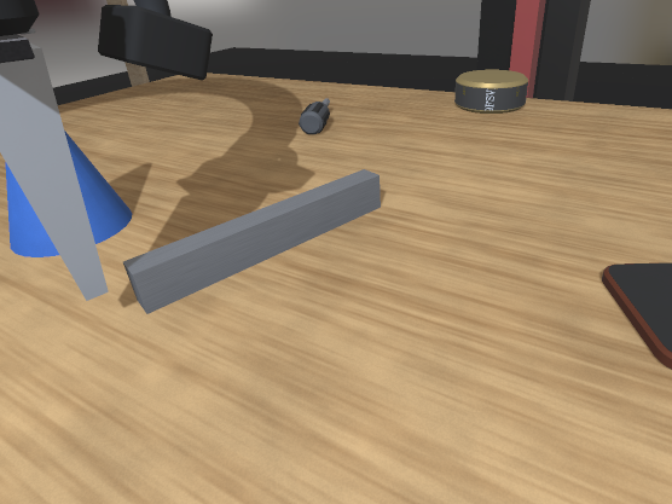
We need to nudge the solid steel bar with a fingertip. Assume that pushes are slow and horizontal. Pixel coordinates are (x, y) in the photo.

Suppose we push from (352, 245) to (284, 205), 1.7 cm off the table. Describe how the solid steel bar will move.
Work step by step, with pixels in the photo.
In the photo, it goes mostly left.
The center of mass is at (273, 230). Projected to the push's height, it's at (272, 224).
The push's line passes above the center of mass.
Pushing left, above the center of mass, turns it counterclockwise.
Answer: It slides, and turns counterclockwise by about 20° (seen from above).
